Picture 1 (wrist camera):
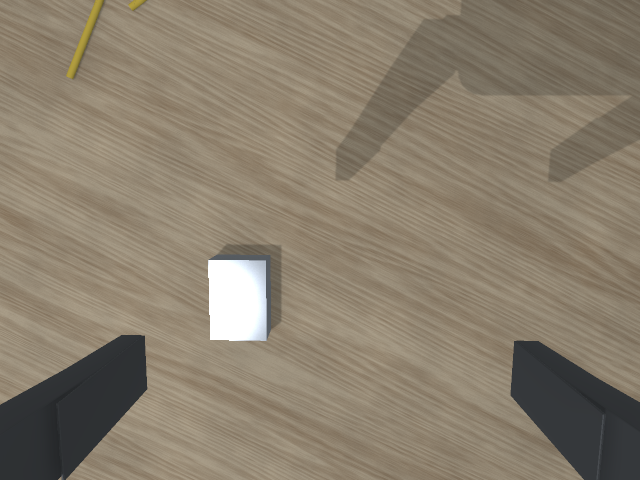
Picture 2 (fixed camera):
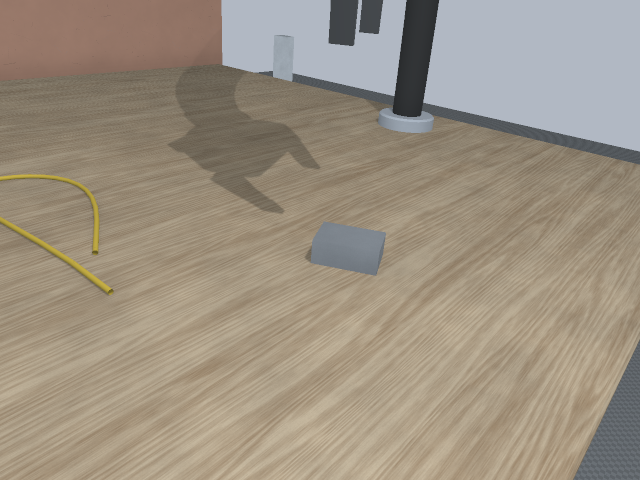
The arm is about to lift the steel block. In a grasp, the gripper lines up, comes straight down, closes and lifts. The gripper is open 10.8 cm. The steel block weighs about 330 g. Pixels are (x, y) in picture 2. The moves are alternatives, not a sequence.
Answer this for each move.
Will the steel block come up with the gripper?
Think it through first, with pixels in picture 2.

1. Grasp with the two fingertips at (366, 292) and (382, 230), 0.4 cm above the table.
Way in: clear.
The fingers overlap it by 1.7 cm from their tips.
Width at the pads: 3.6 cm
Once gripped, the pads press on it head-on.
Weight: about 330 g
Center of mass: (348, 247), 2.3 cm horizontally from the middle of where it's gripped
The pads can hold that.
Answer: Yes.

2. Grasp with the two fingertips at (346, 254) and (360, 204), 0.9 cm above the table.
Way in: a finger hits the steel block at (357, 242).
Answer: No.
